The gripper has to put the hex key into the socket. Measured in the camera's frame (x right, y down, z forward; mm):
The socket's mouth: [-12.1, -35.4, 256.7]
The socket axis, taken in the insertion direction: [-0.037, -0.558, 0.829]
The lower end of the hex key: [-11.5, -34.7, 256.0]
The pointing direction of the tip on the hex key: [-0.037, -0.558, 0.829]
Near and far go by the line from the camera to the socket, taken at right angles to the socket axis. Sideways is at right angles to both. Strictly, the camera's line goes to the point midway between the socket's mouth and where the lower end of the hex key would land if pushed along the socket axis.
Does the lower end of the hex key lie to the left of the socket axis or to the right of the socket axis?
Right
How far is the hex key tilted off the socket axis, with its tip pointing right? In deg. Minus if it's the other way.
0
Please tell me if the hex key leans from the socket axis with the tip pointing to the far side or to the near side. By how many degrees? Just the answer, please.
0 deg
